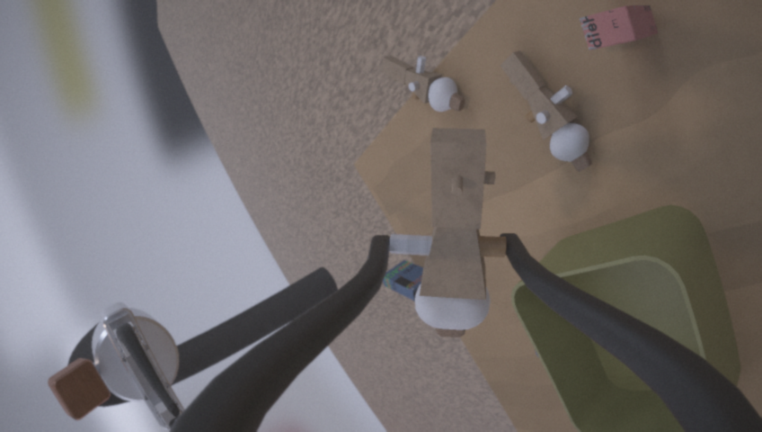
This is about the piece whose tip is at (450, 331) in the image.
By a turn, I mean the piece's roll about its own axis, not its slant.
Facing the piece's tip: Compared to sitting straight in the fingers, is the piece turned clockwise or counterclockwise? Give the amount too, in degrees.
Counterclockwise, 8 deg

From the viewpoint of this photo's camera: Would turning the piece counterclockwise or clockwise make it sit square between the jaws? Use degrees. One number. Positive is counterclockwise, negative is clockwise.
8

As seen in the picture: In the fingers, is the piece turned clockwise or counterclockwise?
Clockwise
